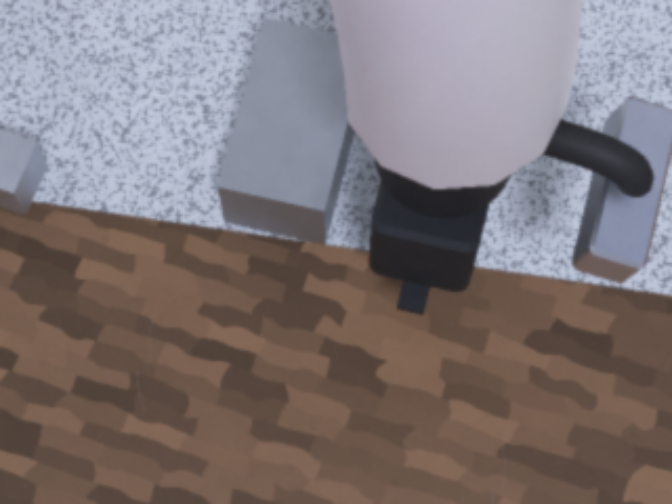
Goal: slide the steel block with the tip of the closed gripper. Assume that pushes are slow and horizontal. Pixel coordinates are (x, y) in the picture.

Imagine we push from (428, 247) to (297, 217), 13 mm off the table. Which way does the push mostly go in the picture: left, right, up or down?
left

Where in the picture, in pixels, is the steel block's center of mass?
(295, 133)

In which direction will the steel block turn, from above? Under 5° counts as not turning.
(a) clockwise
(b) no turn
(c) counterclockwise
a
